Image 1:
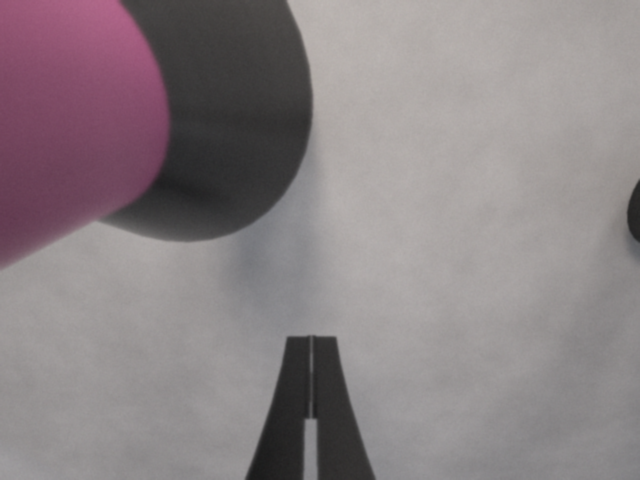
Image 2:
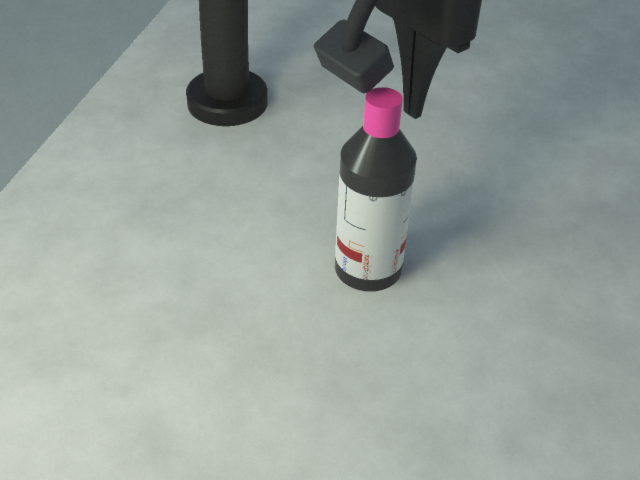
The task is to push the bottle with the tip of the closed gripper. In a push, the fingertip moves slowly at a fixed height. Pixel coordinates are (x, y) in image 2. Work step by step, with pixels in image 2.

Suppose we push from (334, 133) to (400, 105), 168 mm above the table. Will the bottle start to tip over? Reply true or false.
Center of mass: (374, 204)
The push is 168 mm up, and the edge of the base is 30 mm past the center of mass.
Tipping takes table friction over about 0.2, and most tables have more.
Answer: true
